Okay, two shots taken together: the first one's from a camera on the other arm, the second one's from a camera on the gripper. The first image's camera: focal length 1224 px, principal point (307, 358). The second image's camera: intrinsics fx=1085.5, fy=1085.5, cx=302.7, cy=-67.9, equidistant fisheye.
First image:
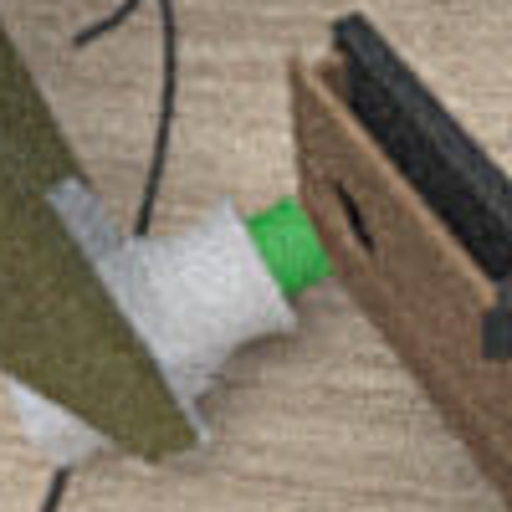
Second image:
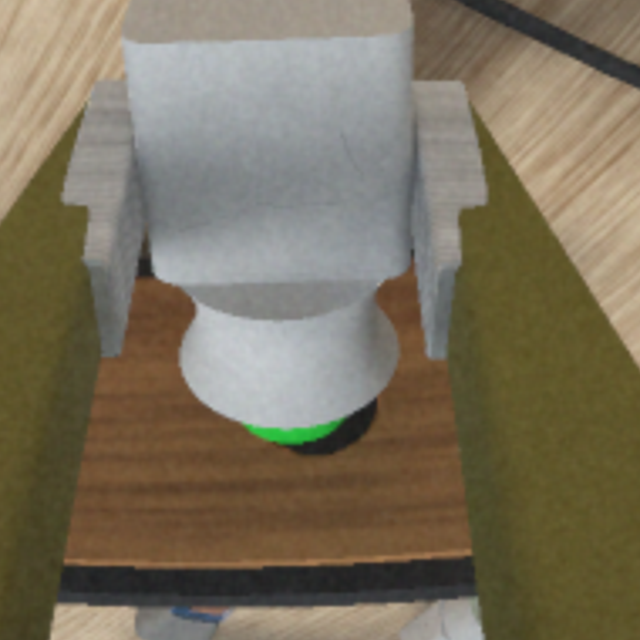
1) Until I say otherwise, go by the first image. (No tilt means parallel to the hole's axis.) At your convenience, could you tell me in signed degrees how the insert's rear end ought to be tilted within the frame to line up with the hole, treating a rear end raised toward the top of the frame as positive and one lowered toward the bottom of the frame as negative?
+2.8°

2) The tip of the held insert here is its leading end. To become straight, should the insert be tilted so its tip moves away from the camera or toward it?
It should be tilted so its tip moves away from the camera.

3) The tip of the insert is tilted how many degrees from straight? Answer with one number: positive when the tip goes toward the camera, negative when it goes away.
+15.2°

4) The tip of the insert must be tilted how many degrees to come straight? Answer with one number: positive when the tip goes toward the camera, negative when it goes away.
-15.2°

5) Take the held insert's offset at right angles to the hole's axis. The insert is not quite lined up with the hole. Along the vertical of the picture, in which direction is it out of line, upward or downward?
Upward

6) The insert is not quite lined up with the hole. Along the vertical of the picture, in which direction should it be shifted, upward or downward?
Downward

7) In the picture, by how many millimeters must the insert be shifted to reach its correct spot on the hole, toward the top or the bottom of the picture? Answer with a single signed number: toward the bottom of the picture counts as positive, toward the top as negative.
+1.1 mm

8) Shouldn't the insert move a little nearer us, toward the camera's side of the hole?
No

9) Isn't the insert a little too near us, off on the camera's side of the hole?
Yes
